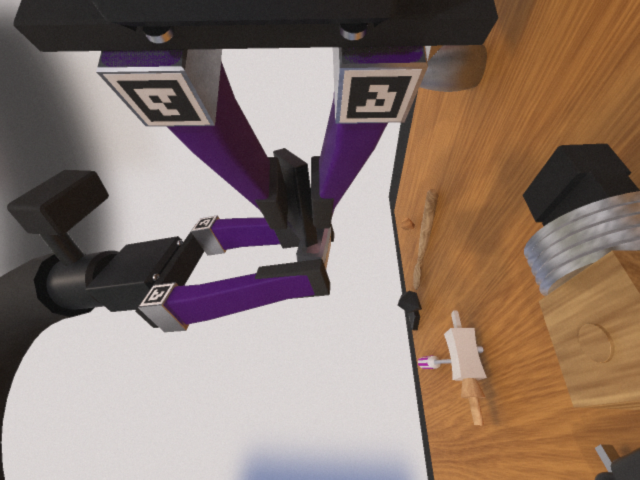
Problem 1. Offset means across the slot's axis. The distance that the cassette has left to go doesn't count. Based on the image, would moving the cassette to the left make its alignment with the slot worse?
Yes

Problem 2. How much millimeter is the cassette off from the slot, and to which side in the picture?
7.6 mm to the left

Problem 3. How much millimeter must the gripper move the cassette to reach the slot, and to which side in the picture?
7.6 mm to the right

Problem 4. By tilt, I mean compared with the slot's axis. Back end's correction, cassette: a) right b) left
a

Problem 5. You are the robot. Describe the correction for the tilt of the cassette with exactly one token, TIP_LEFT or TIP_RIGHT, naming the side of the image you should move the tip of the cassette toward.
TIP_LEFT

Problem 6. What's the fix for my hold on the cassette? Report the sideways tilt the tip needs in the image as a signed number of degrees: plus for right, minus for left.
-3°

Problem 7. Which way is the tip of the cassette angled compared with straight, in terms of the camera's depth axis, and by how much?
Toward the camera, 5°

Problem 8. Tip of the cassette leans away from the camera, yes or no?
No

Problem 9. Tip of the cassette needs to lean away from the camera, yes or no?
Yes

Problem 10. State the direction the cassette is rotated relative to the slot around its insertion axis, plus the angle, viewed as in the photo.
counterclockwise, 37°

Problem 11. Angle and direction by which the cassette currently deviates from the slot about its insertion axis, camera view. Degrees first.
37° counterclockwise

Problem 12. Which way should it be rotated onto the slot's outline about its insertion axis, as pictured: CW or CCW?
CW

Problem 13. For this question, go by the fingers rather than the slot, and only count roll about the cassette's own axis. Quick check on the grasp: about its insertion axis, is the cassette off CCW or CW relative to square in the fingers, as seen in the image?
CCW
